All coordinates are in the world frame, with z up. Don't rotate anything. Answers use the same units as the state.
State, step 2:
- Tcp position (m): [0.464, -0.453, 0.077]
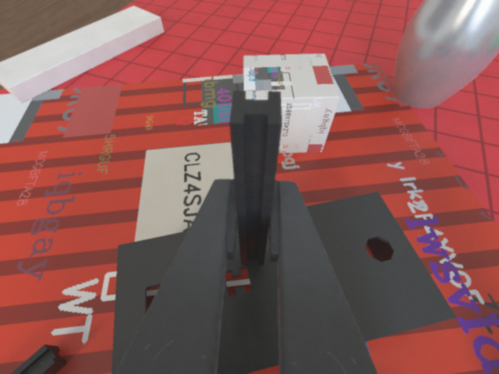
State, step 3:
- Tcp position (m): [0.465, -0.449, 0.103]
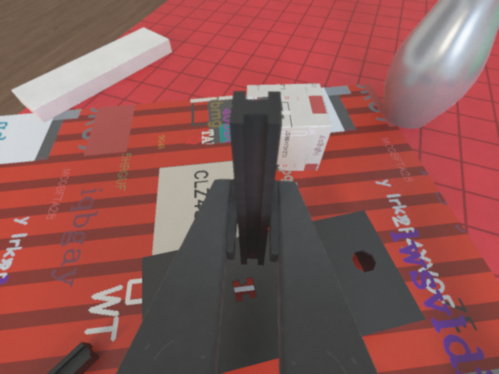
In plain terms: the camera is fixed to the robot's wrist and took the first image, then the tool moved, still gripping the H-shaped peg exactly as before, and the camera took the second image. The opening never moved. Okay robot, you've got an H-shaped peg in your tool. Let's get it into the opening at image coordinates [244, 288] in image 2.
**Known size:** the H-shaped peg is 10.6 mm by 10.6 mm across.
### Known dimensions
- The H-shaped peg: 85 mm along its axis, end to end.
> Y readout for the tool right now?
-0.449

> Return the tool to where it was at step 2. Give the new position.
[0.464, -0.453, 0.077]

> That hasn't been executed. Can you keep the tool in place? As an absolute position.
[0.465, -0.449, 0.103]
